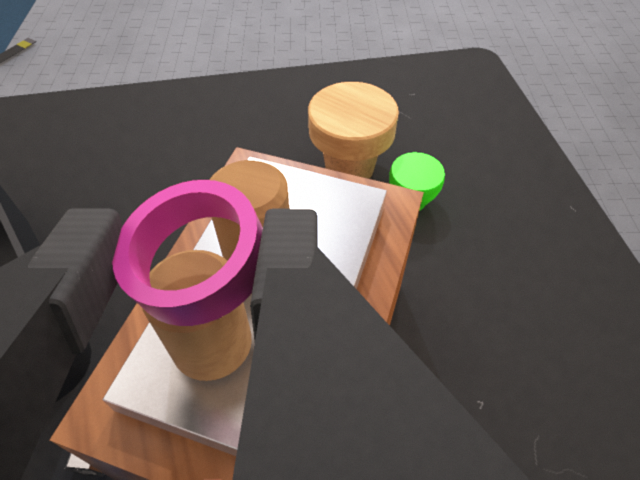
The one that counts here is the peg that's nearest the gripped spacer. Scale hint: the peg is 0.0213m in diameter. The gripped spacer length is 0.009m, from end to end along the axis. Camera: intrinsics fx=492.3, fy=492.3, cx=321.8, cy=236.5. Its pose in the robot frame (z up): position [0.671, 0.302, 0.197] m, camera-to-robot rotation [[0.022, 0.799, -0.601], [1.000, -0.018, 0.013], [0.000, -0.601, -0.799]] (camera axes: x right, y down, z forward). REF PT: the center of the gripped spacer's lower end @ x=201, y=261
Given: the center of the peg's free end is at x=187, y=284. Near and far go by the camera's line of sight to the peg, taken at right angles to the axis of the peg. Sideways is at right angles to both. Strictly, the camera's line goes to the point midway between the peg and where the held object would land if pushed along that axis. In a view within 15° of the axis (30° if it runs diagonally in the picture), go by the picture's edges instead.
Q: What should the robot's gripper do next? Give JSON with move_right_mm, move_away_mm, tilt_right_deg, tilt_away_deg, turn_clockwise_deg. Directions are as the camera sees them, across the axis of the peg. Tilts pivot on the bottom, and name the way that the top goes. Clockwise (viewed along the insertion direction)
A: {"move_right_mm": -4.2, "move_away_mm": 2.8, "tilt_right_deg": 10, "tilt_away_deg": -1, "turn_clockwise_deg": 0}
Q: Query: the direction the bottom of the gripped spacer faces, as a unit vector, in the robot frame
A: [-0.06, 0.17, -0.98]
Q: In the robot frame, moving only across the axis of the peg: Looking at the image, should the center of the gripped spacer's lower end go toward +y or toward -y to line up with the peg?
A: -y
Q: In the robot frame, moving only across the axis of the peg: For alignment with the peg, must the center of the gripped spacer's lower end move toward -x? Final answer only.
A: Yes
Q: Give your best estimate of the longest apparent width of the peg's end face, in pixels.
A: 82
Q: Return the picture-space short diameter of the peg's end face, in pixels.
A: 65
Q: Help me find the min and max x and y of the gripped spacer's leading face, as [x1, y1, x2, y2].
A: [135, 205, 268, 326]
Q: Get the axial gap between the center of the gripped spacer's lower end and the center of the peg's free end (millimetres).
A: 10
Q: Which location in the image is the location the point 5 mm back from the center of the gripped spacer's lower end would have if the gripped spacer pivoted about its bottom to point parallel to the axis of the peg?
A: x=196, y=246
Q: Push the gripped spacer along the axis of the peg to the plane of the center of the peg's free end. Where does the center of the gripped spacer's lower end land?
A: x=210, y=286
